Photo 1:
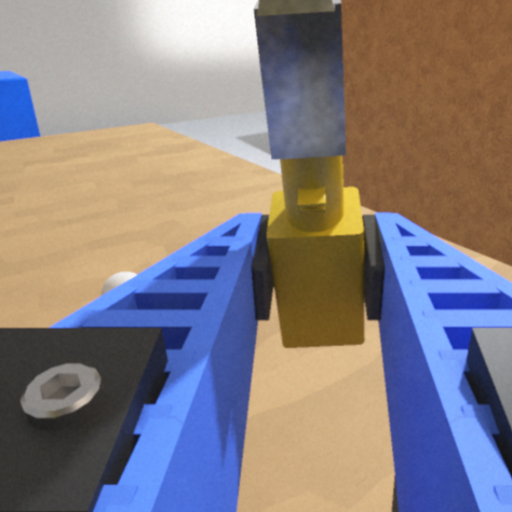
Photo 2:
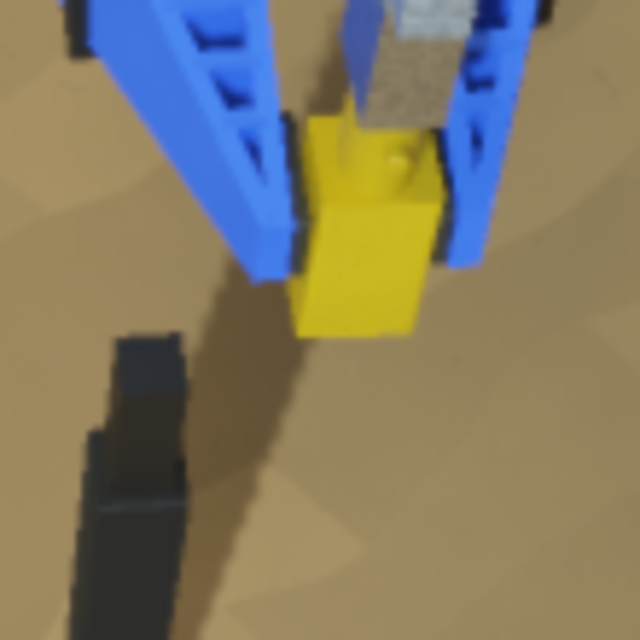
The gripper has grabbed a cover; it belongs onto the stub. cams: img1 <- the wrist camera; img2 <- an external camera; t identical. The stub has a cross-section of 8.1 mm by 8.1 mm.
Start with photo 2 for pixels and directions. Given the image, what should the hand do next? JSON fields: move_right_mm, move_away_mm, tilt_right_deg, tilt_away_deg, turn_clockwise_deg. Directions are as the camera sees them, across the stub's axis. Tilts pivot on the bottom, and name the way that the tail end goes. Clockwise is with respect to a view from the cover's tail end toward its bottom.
{"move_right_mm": -21.5, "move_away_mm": -6.5, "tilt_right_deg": -1, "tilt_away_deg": -11, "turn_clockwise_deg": 0}

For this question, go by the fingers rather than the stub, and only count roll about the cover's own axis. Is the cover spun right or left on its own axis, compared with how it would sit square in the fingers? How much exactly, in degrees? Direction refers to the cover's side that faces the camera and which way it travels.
0°

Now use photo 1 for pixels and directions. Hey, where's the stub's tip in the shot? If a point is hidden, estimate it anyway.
(441, 369)

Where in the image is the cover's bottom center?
(323, 319)

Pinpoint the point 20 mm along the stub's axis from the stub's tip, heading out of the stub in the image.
(453, 276)

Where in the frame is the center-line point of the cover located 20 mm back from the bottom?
(316, 225)

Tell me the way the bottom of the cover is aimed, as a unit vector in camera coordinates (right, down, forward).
[0.06, 0.81, 0.59]

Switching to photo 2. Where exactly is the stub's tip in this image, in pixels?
(151, 363)

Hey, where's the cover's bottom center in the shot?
(347, 293)

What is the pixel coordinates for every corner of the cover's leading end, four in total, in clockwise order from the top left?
(280, 251), (396, 246), (414, 336), (296, 340)

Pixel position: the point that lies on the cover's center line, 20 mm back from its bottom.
(372, 174)

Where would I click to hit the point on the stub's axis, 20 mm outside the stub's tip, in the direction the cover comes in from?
(163, 276)

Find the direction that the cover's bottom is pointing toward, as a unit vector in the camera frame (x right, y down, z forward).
[-0.02, 0.53, 0.85]

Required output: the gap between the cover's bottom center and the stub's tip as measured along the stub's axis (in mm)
11.7

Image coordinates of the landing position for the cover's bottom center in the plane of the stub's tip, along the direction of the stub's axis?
(336, 344)

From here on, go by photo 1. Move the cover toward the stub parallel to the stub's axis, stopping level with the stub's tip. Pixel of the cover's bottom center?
(322, 372)
